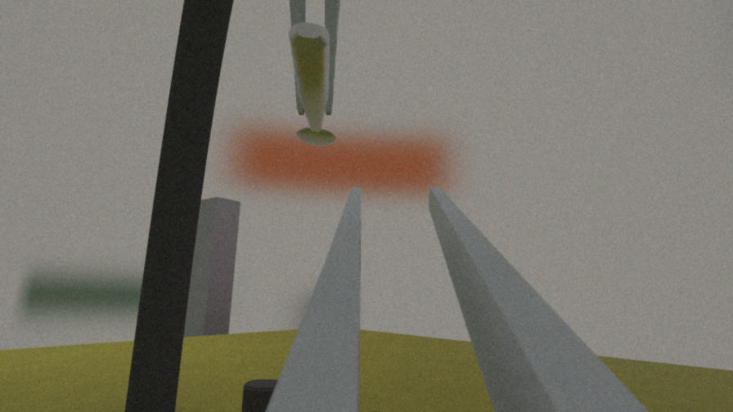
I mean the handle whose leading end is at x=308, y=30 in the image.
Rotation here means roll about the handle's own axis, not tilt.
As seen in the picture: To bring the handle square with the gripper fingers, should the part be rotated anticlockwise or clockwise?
Anticlockwise
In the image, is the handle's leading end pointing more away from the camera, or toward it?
Toward
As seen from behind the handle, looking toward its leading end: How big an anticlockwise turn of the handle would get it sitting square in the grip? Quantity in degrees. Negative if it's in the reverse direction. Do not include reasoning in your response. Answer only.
-6
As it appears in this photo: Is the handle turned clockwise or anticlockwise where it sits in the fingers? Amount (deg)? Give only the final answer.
6 deg clockwise
